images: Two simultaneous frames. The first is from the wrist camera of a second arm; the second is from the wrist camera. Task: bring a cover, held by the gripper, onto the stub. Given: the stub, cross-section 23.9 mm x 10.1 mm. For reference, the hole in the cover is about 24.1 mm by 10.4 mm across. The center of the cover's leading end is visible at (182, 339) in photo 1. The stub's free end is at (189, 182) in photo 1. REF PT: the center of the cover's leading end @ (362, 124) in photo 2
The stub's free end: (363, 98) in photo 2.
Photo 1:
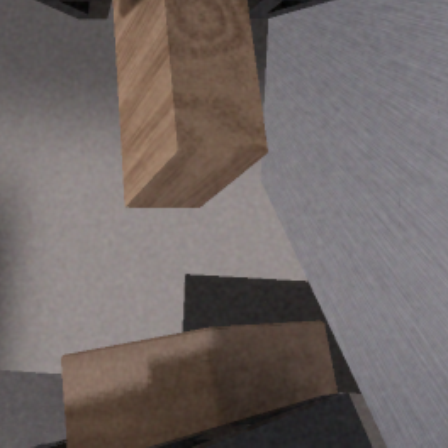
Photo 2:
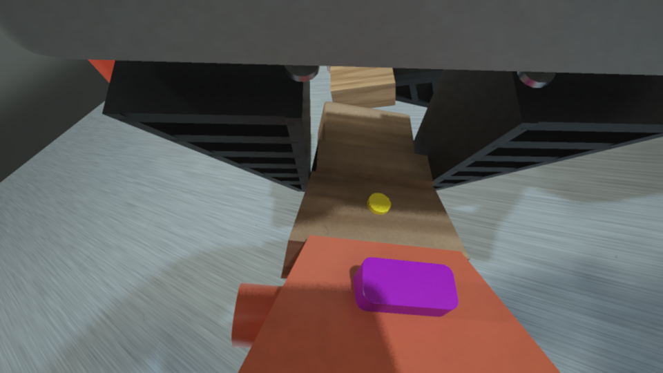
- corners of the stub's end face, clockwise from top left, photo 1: (177, 150), (268, 152), (199, 208), (124, 207)
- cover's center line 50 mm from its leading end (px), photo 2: (368, 258)
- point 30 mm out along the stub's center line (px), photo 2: (369, 154)
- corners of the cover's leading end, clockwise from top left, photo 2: (324, 100), (410, 114), (395, 145), (317, 133)
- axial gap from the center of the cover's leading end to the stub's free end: 17.2 mm
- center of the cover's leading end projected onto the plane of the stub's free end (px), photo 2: (359, 94)
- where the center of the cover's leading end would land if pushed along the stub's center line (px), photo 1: (170, 185)
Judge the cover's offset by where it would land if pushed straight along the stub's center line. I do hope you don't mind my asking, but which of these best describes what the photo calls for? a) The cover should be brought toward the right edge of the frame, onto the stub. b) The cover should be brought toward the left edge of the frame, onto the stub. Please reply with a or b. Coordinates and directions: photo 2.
a
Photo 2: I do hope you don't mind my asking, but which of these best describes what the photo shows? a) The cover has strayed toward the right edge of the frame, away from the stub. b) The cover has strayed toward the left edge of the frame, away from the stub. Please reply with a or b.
b
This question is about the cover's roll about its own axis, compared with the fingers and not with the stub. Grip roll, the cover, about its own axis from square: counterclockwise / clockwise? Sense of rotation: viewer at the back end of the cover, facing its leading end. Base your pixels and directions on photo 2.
clockwise
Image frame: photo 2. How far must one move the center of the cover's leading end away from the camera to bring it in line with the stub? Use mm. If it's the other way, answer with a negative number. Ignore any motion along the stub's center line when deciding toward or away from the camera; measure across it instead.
2.1
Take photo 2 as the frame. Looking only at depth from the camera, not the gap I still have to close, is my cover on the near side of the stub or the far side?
It's on the near side.
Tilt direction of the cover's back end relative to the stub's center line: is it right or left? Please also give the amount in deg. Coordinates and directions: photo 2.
left, 2 deg
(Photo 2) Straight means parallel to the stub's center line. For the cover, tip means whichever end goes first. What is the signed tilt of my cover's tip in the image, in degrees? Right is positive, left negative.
2°
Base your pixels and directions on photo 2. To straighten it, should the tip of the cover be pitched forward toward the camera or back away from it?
The tip should be pitched back away from the camera.
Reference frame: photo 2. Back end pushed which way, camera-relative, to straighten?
Toward the camera.
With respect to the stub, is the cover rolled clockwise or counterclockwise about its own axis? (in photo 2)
clockwise
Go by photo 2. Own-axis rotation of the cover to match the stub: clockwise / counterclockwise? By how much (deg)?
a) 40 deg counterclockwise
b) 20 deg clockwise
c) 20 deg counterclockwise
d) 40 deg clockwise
c
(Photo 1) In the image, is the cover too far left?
Yes
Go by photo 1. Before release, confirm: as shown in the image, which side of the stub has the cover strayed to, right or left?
Left
